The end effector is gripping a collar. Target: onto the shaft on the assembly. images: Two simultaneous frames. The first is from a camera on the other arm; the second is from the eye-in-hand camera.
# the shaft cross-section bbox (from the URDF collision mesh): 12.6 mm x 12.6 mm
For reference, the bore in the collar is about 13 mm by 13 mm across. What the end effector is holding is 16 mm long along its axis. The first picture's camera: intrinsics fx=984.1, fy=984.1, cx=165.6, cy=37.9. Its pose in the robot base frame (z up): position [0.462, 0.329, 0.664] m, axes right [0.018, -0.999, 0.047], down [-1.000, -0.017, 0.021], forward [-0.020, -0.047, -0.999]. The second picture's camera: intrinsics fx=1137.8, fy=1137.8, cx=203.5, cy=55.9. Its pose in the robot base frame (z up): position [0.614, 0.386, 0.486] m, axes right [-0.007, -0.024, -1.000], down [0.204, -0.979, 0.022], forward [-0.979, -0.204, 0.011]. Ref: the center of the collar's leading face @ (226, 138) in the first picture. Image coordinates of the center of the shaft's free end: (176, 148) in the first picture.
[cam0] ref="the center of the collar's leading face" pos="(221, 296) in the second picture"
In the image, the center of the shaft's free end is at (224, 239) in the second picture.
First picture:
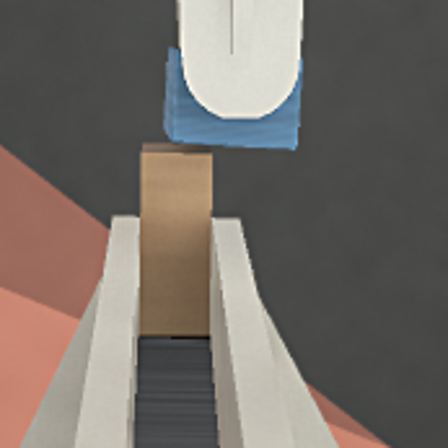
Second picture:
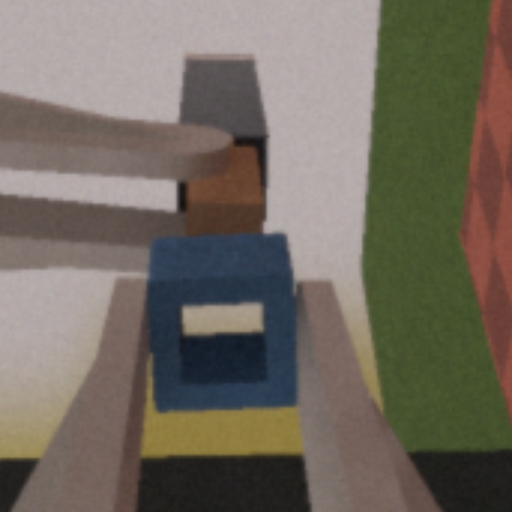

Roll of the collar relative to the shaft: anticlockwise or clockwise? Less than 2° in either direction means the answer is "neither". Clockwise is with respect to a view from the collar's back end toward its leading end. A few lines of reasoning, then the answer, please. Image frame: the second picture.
Across its leading end, its midline runs from (154, 299) to (289, 293)
Matched to the shaft, that would run from (154, 295) to (289, 297)
So it's rolled about 4° anticlockwise
Answer: Anticlockwise
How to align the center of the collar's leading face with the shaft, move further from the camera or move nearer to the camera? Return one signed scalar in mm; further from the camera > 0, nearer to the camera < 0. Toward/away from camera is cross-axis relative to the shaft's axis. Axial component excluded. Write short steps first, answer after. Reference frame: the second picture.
The second picture: leading end at (221, 296), shaft at (224, 239)
The first picture: leading end at (226, 138), shaft at (176, 148)
Let g be the gap along the axis, d the offset away from the second picture's camera, and s the offset to the right in the second picture
s ≈ -0.7 mm
In the second picture it looks 9.2 mm out along the axis: 0.36 g + 0.93 d + 0.01 s = 9.2
In the first picture it looks 2.0 mm out along the axis: 0.99 g + 0.01 d + 0.13 s = 2.0
Solving: g = 2.0 mm, d = 9.1 mm
Answer: -9.1
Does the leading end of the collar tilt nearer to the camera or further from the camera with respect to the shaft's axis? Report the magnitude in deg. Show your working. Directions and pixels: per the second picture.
If it were straight, the collar would be seen about 24° from end-on
It's seen about 27° from end-on
Its back end leans 27 - 24 = 3° further from the camera, so its leading end points nearer to the camera
Answer: Nearer, 3°
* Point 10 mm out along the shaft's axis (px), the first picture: (177, 94)
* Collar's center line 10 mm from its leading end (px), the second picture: (222, 326)
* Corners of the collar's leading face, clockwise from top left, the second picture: (150, 237), (287, 231), (290, 354), (158, 359)
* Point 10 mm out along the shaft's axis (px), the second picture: (225, 262)
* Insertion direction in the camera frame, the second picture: [0.00, -0.20, 0.98]
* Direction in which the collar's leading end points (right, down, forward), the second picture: [0.00, -0.25, 0.97]
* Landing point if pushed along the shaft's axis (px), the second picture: (221, 291)
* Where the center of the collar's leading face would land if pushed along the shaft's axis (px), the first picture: (226, 149)
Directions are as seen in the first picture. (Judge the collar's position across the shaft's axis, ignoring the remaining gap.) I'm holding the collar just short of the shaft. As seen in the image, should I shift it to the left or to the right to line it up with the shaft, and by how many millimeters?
To the left, 9.1 mm
